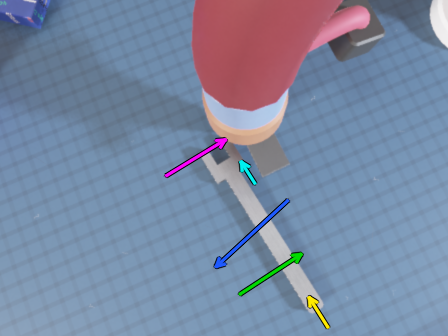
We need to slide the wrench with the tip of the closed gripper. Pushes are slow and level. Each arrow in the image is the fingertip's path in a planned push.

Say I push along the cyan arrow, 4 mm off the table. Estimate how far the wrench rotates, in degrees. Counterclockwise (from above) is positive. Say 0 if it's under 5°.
0
